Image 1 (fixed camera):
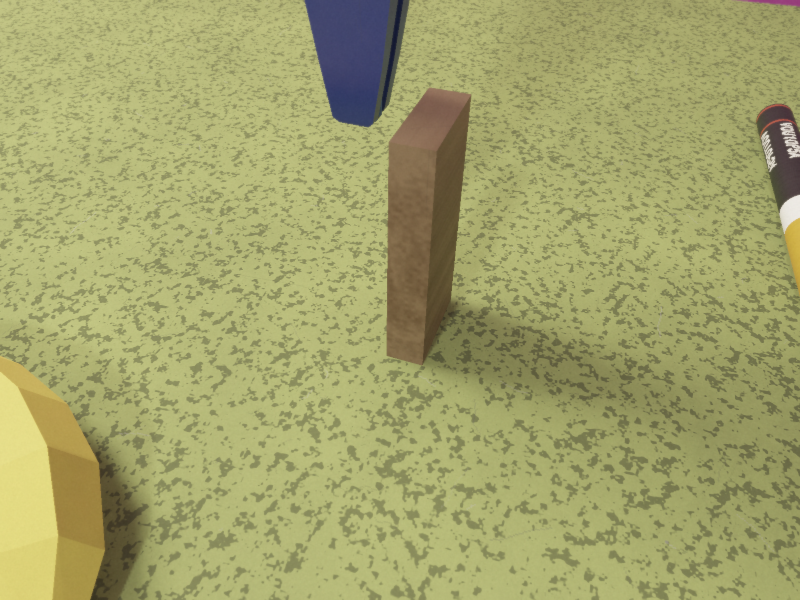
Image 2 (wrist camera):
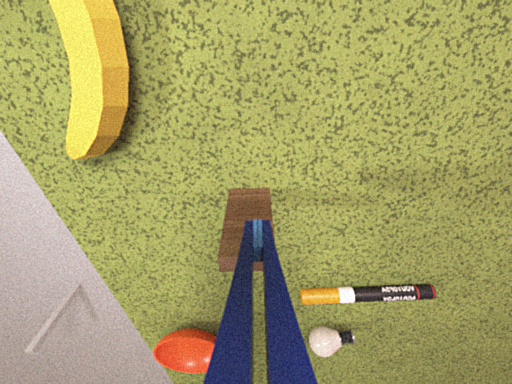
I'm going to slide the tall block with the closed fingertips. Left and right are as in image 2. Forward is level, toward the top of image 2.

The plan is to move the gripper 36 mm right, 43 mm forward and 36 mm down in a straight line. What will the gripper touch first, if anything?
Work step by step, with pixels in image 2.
Path of the gripper's tip: (257, 226) to (318, 128)
Height above the table: 69 mm to 32 mm
Nothing is in the way.
Answer: Nothing
